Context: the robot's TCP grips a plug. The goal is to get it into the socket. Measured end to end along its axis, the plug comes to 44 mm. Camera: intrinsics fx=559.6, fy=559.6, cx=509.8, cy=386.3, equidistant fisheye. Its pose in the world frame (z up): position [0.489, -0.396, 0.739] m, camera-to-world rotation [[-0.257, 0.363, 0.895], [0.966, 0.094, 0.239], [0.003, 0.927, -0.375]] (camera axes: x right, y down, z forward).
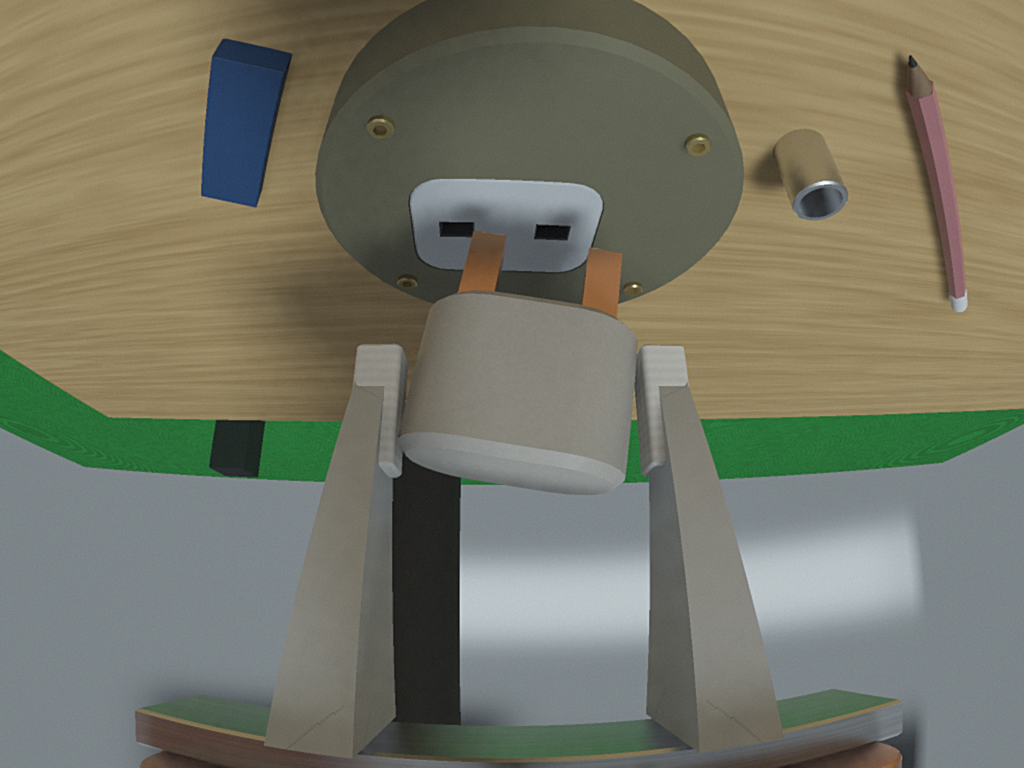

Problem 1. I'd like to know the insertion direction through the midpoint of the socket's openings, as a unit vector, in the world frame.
[0.00, 0.00, -1.00]

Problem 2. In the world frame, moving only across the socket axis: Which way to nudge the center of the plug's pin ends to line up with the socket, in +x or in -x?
+x

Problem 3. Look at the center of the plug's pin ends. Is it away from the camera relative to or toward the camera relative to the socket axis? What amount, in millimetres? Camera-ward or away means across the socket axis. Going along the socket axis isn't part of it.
Toward, 15.9 mm

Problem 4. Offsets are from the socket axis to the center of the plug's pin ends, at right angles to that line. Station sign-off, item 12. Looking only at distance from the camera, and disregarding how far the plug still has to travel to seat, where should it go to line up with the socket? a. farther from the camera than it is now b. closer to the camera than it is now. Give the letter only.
a

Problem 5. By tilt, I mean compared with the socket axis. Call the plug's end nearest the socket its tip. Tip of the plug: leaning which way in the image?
Right

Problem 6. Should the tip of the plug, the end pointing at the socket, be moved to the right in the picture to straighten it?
No

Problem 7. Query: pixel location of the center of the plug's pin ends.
[547, 245]

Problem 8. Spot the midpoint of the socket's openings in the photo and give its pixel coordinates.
[504, 230]

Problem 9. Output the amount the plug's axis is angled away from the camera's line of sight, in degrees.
54°

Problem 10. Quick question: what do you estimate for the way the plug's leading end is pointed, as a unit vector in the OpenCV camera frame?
[0.17, -0.92, 0.36]

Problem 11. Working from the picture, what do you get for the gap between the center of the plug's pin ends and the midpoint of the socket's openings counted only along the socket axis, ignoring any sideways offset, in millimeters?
16.2 mm

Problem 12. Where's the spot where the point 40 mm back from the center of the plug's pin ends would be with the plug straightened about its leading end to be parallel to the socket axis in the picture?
[555, 449]

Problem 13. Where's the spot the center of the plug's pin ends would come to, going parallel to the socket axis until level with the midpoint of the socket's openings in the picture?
[544, 183]
